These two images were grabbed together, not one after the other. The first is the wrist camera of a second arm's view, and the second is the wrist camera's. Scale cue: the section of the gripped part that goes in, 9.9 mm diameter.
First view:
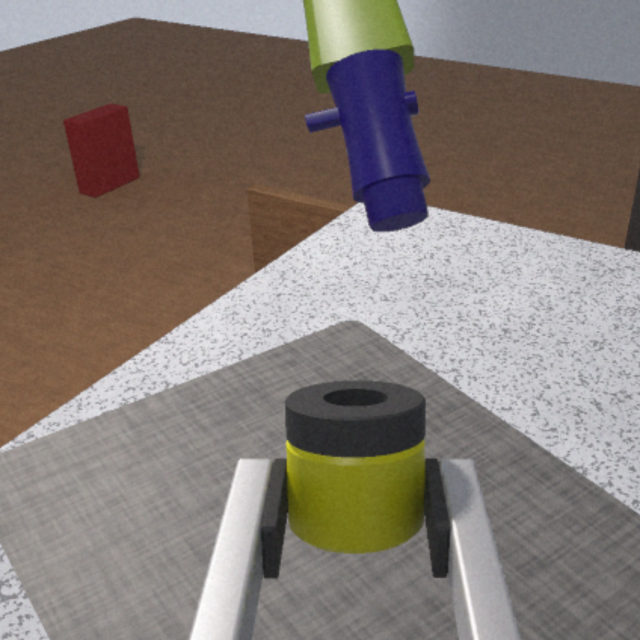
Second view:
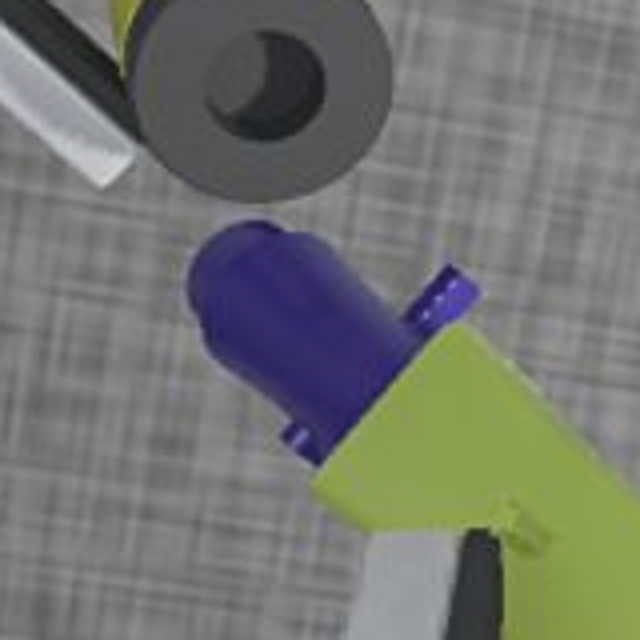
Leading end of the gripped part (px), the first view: [399, 222]
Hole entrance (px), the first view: [355, 397]
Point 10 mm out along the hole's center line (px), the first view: [355, 340]
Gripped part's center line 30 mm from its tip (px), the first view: [358, 46]
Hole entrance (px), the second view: [265, 87]
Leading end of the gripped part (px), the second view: [238, 271]
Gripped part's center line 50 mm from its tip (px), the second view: [617, 609]
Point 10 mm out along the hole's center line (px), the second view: [281, 128]
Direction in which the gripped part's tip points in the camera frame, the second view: [-0.67, -0.46, 0.59]
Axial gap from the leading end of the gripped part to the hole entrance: 30 mm
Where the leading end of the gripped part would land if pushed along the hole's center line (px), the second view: [195, 130]
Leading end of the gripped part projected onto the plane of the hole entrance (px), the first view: [398, 399]
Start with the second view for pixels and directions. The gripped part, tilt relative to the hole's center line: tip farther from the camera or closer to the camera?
Closer
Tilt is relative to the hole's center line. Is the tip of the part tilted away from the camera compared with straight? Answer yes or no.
no
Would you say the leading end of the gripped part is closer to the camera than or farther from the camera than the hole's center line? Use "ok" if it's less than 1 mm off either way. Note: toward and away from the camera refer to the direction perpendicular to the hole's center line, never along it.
Farther
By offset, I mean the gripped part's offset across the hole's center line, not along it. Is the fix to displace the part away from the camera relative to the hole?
No
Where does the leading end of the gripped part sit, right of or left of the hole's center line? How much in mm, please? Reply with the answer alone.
Left, 7 mm
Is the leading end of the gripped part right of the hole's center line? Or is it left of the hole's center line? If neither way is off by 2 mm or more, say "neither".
Left
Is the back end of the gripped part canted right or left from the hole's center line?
Right
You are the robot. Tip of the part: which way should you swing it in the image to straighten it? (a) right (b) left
a
